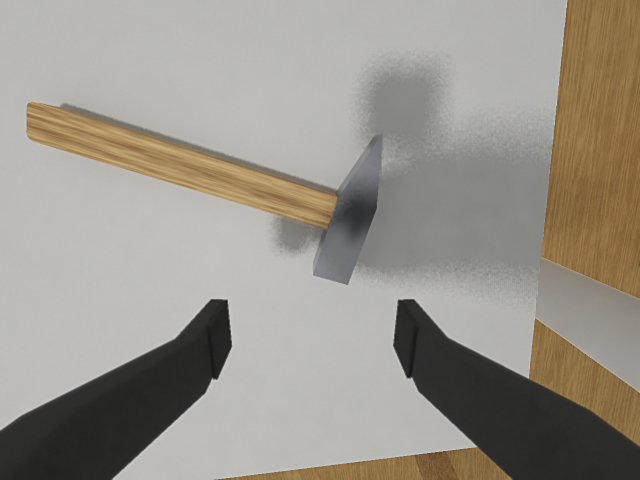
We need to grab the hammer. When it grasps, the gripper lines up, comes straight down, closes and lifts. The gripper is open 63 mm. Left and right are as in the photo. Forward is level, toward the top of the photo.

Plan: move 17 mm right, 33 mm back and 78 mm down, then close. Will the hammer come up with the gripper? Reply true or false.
false

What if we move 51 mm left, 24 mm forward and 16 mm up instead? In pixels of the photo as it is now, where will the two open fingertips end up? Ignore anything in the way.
(29, 288) and (245, 288)

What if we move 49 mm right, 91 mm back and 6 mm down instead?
(349, 472) and (473, 471)
